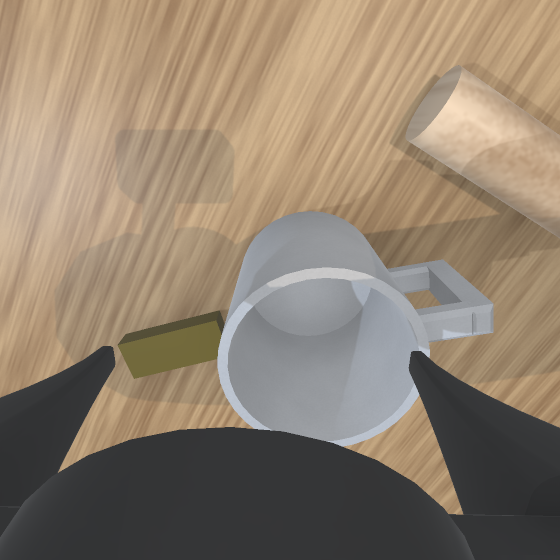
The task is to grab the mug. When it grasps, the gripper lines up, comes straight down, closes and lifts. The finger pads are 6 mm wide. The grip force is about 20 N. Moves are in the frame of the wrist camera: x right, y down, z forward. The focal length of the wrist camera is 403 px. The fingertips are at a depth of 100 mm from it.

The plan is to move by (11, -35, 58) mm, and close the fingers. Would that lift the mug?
No.

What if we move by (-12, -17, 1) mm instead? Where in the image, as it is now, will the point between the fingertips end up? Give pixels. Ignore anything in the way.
(215, 290)

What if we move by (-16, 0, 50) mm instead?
(225, 331)

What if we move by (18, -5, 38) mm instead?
(320, 320)
